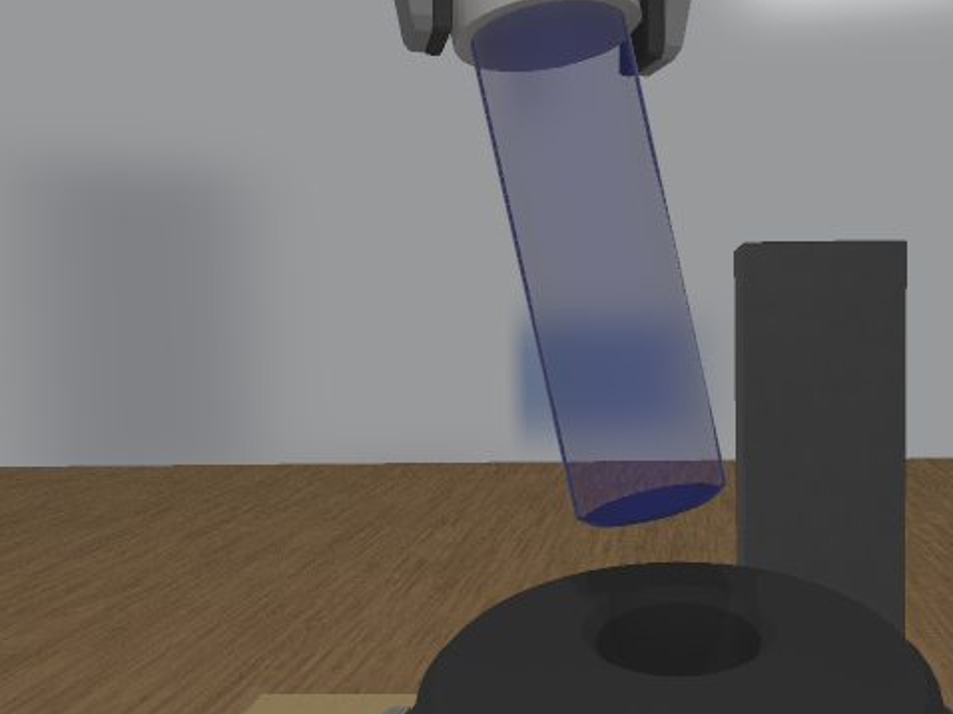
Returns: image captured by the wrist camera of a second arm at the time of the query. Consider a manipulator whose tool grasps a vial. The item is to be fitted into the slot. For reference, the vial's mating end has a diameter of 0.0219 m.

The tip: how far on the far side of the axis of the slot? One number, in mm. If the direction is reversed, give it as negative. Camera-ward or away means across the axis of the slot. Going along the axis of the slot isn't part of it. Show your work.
Tip at (652, 503), slot at (678, 625)
Gap along the axis ≈ 18.6 mm
Pushed straight in, it lands at (653, 630)
Its miss has a component of 4.7 px nearer to the camera
Scale that way ≈ 3.26 px/mm
Offset = 4.7 / 3.26 = 1.4 mm
Answer: -1.4
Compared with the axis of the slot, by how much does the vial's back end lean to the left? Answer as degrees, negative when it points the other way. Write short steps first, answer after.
Tip at (652, 503)
50 mm back along its center line: (575, 154)
If it were straight, that would be at (649, 140)
The difference has a component of 76.1 px to the left
At about 7.33 px/mm, that's 76.1 / 7.33 = 10.4 mm
Its back end leans asin(10.4 / 50) = 12° that way, so its tip points to the right
Answer: 12
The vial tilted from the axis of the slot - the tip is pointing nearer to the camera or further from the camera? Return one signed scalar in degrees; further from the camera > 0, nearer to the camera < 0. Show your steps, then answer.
If it were straight, the vial would be seen about 72° from end-on
It's seen about 77° from end-on
Its back end leans 77 - 72 = 5° further from the camera, so its tip points nearer to the camera
Answer: -5
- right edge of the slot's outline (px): (760, 624)
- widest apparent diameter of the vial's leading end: 140 px
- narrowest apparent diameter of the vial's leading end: 31 px
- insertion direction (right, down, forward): [0.00, 0.99, 0.11]
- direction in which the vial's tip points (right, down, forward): [0.21, 0.98, 0.02]
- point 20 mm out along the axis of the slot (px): (677, 491)
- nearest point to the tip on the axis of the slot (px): (677, 500)
